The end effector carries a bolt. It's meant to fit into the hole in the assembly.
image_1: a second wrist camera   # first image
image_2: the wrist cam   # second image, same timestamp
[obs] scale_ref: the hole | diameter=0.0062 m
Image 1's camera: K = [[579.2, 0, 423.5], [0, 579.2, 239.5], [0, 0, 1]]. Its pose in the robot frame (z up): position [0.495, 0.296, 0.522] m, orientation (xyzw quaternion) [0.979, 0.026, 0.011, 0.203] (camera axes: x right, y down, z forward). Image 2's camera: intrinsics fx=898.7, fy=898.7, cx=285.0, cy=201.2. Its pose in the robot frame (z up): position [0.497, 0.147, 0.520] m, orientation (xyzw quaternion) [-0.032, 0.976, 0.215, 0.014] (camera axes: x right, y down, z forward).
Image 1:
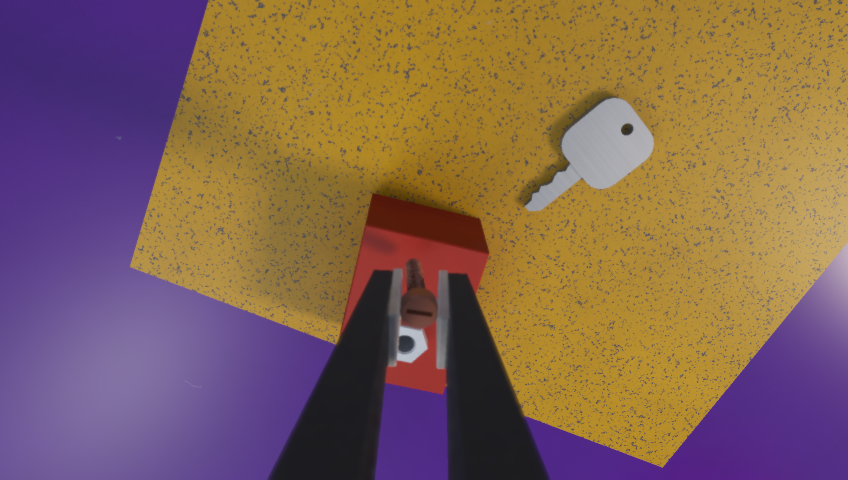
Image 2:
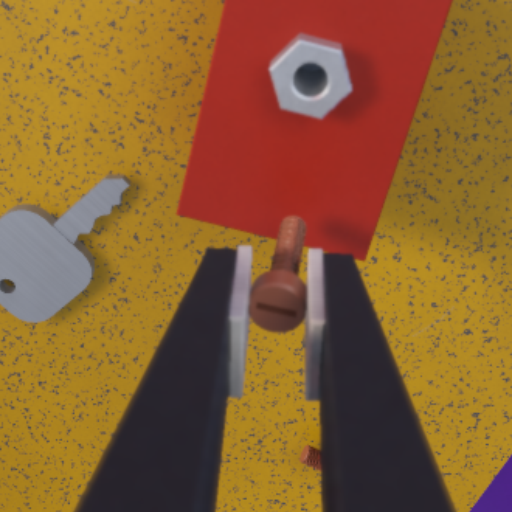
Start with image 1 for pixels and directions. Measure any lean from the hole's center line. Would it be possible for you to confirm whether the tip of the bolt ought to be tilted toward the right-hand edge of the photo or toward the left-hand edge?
It ought to be tilted toward the right-hand edge.
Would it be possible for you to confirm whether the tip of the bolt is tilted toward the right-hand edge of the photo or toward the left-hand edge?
It is tilted toward the left-hand edge.
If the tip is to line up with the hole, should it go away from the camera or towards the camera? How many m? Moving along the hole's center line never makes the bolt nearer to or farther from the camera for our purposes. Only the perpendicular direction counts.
away, 0.0279 m
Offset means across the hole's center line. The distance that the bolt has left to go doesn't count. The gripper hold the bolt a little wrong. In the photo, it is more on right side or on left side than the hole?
Right side
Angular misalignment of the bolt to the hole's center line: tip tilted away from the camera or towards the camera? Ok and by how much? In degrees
away, 2 degrees
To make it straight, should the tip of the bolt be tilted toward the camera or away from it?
The tip should be tilted 2° toward the camera.
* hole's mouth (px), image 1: [404, 344]
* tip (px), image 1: [413, 265]
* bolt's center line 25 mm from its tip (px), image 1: [418, 307]
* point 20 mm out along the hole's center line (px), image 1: [403, 385]
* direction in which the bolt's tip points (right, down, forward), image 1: [-0.07, -0.37, 0.93]
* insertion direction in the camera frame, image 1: [-0.01, -0.40, 0.92]
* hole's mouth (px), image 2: [310, 80]
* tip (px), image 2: [293, 227]
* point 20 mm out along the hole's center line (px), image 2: [308, 119]
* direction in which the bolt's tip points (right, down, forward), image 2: [0.10, -0.44, 0.89]
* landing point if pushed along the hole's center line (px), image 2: [293, 224]
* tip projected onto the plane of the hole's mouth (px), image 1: [413, 264]
